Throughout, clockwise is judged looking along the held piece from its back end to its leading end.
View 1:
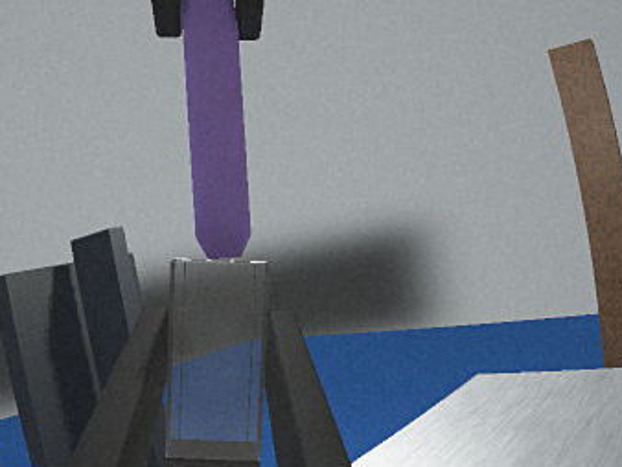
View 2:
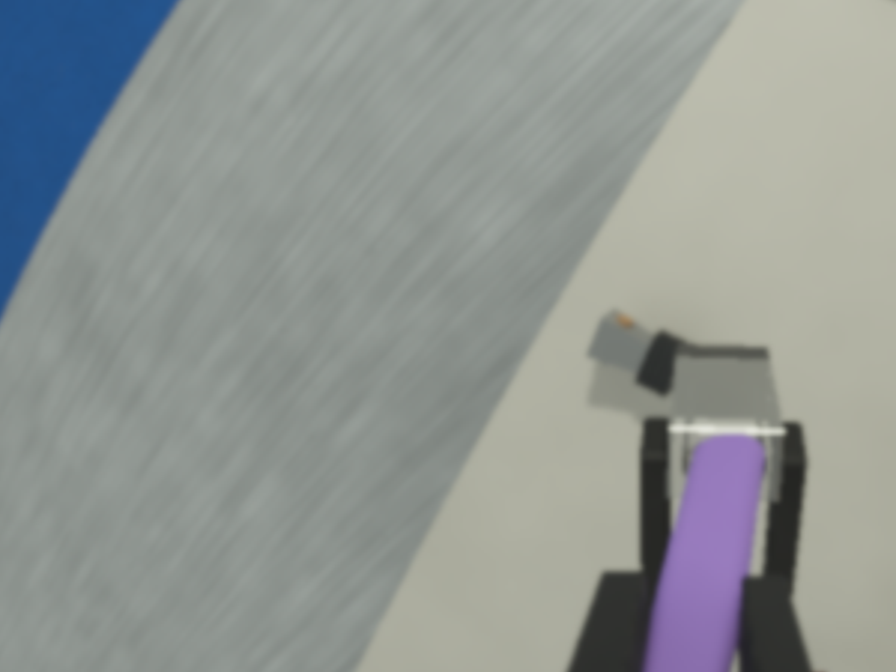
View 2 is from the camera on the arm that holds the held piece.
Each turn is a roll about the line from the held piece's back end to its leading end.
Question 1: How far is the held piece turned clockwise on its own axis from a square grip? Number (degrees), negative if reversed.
-8.3

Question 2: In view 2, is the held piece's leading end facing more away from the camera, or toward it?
away
